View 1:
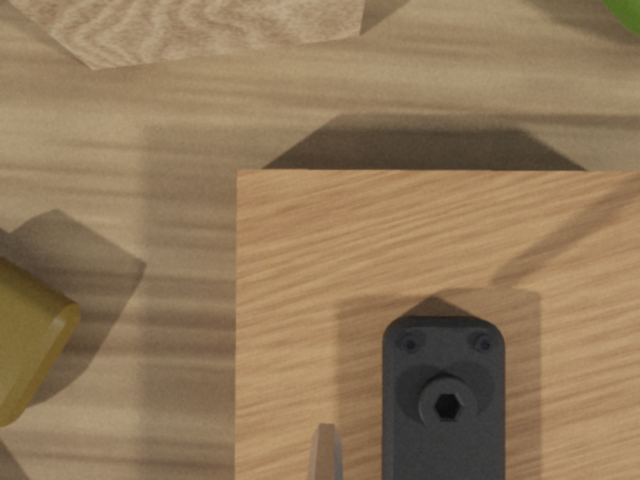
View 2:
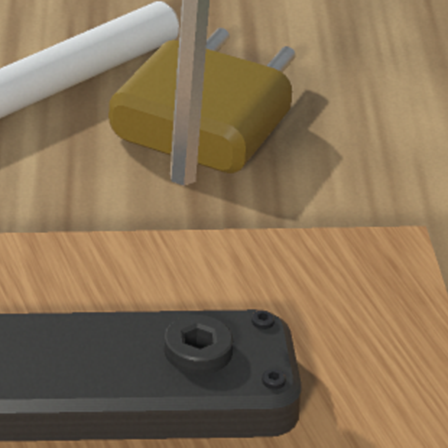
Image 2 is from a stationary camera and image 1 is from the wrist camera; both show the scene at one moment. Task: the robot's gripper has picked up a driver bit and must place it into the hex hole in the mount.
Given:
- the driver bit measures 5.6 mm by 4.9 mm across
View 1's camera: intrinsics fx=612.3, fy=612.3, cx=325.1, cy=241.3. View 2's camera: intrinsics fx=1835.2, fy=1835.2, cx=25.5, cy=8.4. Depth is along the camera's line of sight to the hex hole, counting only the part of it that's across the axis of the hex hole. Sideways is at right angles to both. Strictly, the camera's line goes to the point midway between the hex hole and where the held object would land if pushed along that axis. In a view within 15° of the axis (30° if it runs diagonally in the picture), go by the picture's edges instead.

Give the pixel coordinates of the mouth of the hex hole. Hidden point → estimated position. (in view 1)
[448, 406]
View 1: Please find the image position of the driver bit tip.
[326, 435]
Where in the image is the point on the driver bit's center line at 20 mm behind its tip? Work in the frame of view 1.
[325, 468]
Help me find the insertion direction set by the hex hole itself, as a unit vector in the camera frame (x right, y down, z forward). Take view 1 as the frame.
[-0.01, 0.02, 1.00]
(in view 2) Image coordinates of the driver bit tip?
[182, 178]
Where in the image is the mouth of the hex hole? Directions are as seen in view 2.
[198, 336]
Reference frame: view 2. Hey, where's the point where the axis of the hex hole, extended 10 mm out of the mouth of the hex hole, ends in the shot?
[200, 295]
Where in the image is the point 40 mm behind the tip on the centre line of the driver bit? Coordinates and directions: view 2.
[195, 5]
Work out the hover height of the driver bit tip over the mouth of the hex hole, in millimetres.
17.2 mm
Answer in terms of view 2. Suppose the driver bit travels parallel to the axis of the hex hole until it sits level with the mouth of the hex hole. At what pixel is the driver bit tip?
[180, 247]
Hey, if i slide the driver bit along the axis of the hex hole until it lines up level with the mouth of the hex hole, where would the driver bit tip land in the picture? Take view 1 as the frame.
[325, 412]
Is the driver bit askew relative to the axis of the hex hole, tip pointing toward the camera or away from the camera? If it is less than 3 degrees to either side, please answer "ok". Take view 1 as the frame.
ok
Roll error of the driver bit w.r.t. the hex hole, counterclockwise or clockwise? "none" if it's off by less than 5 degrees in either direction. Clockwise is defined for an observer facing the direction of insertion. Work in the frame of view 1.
none
